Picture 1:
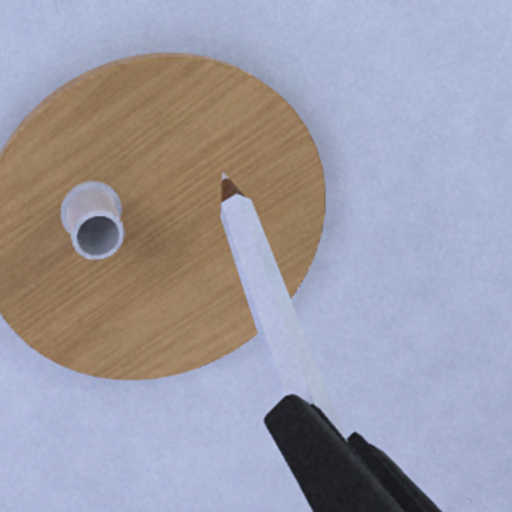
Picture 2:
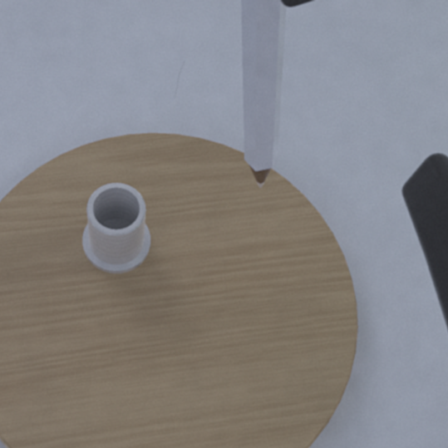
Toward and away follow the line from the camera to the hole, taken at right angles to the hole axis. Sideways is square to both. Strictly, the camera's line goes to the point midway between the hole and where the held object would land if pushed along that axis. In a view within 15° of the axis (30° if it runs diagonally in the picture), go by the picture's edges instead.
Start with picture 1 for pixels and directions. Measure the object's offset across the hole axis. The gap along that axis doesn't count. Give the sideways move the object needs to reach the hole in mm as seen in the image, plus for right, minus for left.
-41 mm
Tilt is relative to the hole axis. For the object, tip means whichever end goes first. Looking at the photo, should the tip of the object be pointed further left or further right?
It should be pointed further left.
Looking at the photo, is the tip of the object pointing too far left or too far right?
It's pointing too far right.
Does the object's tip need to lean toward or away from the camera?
It needs to lean away from the camera.
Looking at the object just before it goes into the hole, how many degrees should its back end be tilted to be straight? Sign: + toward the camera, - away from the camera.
+5°
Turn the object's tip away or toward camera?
away
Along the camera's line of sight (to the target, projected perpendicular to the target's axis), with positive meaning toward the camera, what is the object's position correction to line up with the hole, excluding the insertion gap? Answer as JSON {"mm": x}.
{"mm": -2}
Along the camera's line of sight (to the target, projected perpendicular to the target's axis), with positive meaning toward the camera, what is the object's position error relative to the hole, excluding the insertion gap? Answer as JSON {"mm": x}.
{"mm": 2}
